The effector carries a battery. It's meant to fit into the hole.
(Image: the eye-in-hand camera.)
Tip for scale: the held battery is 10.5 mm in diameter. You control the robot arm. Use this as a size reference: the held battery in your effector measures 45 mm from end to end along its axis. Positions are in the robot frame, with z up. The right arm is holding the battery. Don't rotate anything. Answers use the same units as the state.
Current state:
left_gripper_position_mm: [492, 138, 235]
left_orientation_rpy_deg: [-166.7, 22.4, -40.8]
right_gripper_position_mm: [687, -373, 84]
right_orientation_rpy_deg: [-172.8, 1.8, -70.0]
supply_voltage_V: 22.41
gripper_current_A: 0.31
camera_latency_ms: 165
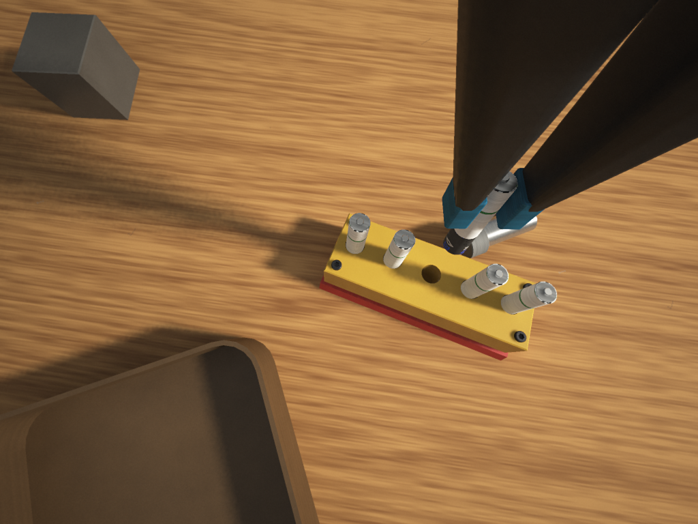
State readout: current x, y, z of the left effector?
[492, 138, 235]
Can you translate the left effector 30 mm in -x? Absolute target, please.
[462, 138, 235]
